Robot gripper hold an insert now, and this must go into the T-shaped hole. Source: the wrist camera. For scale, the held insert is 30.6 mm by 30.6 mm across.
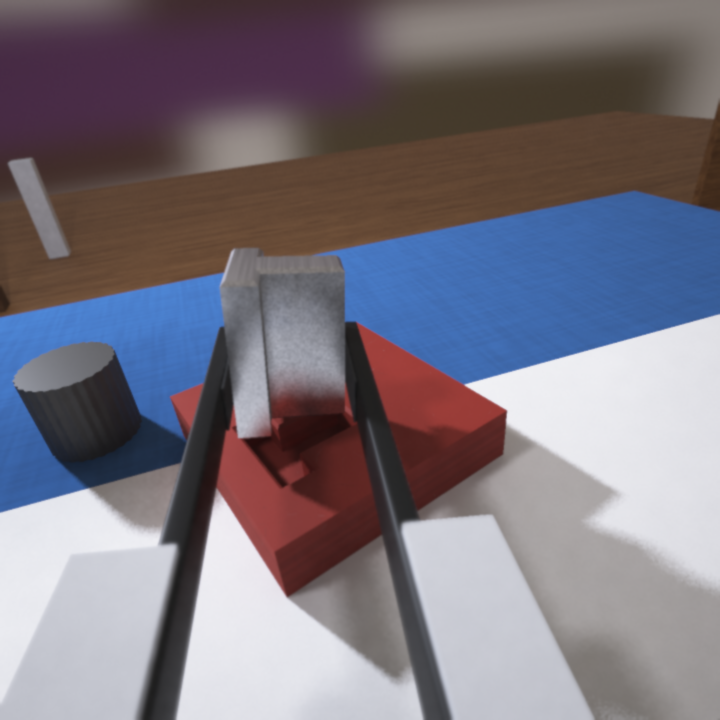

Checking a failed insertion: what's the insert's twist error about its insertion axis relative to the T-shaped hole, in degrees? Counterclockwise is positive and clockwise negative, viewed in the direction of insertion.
-27.5°
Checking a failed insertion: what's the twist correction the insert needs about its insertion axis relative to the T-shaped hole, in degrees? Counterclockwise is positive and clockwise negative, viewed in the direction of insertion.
27.5°
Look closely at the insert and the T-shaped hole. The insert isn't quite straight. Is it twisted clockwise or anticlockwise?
clockwise
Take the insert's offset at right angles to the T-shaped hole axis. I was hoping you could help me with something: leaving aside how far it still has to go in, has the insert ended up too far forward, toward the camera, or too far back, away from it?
back
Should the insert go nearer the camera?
Yes
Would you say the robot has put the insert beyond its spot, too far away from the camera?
Yes
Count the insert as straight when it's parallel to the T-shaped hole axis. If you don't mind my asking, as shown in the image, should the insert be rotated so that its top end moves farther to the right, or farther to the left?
Its top end should move 6.4° farther to the left.
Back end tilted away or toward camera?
away
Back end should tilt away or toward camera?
toward
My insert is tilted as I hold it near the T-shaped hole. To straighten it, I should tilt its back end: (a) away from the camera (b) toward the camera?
b
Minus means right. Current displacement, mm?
1.9 mm
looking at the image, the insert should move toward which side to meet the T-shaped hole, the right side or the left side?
the right side
